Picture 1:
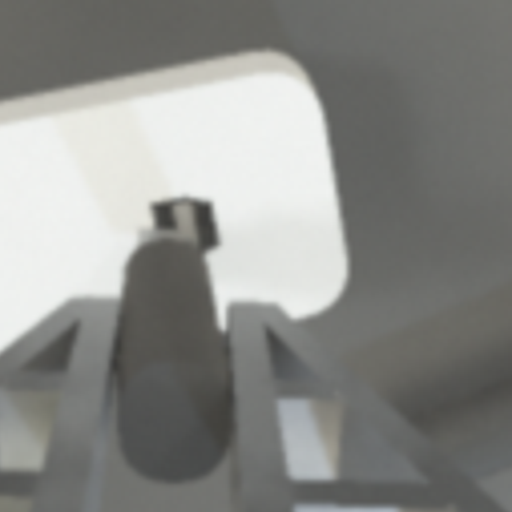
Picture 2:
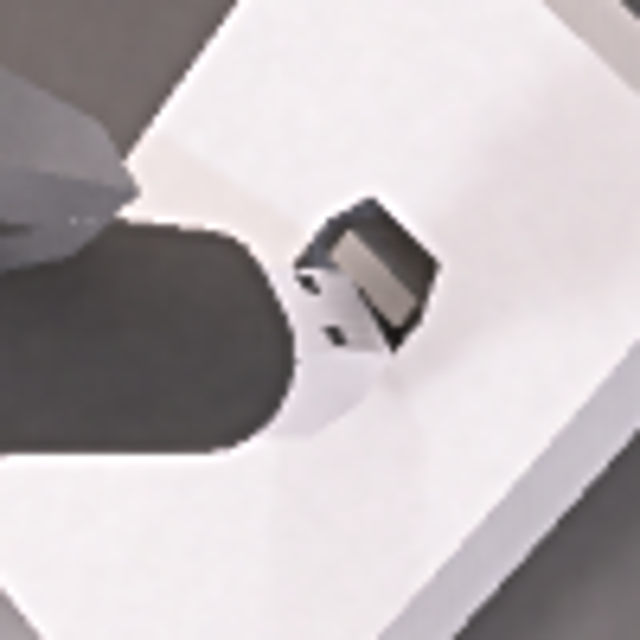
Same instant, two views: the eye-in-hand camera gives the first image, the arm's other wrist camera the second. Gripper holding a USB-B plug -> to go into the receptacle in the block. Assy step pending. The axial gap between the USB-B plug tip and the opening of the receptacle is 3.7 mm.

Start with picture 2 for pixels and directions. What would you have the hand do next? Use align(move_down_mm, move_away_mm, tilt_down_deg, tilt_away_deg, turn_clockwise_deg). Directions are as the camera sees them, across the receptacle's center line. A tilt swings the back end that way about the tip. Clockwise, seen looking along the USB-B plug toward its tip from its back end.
align(-3.8, -1.0, 5, -1, -13)
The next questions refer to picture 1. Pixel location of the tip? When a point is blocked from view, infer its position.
(164, 258)
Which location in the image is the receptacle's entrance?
(186, 228)
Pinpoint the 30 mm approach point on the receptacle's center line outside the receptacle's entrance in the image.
(186, 319)
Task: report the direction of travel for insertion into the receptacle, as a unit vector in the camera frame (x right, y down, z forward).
[-0.01, -0.34, 0.94]
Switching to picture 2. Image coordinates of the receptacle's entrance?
(366, 278)
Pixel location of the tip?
(327, 347)
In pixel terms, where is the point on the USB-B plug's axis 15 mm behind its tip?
(180, 339)
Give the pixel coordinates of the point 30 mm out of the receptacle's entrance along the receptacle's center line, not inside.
(64, 299)
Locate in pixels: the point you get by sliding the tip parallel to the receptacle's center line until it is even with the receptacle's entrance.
(358, 344)
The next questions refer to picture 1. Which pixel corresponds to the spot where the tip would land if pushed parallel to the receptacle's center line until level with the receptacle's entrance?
(164, 249)
